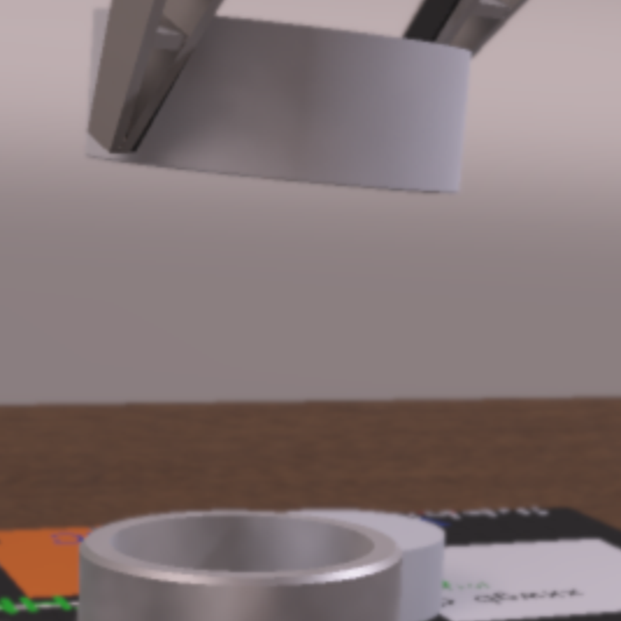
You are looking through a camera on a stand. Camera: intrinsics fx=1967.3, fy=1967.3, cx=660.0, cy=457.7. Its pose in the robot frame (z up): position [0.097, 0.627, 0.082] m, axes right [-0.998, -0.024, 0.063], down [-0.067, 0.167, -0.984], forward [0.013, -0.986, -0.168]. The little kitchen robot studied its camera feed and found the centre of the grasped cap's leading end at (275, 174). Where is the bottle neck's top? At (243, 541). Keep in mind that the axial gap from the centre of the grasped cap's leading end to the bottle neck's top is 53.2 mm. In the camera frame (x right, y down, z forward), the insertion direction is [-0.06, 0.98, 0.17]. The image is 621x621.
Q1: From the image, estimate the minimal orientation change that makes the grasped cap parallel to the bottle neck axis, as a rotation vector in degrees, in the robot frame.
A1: [-1, 2, 0]

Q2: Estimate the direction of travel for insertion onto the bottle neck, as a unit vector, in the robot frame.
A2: [0.00, 0.00, -1.00]

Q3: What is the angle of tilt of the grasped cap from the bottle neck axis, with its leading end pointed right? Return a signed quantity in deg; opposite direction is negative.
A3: -2.5

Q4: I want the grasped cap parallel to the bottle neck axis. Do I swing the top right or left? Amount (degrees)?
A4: Left, 2.5°

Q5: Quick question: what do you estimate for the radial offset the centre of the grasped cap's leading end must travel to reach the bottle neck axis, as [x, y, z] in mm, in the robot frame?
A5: [3.2, -1.1, 0.0]

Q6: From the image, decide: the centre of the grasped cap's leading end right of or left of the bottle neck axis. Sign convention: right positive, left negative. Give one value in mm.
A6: 3

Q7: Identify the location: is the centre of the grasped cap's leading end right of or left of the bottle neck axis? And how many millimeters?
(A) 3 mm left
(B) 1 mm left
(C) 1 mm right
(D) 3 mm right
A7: D
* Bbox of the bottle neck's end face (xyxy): [86, 510, 396, 577]
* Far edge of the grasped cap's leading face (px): (274, 169)
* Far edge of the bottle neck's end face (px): (245, 511)
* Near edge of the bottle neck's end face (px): (241, 577)
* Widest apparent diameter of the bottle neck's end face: 310 px
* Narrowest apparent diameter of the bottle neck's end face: 66 px
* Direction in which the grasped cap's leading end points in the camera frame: [-0.10, 0.98, 0.15]
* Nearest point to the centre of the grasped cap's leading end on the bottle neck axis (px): (254, 172)
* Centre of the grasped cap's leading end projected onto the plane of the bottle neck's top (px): (264, 544)
